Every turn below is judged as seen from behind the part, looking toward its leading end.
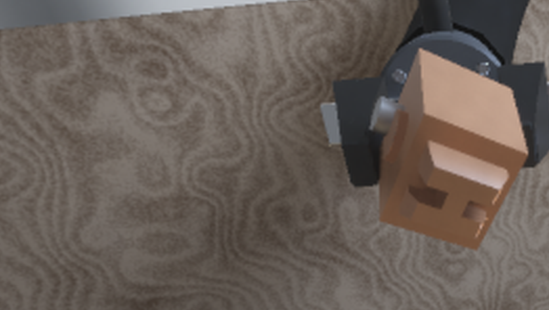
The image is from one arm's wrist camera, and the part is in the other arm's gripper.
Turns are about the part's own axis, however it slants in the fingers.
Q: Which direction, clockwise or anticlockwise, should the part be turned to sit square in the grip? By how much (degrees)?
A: 31° clockwise
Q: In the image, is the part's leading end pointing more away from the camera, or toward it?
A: toward
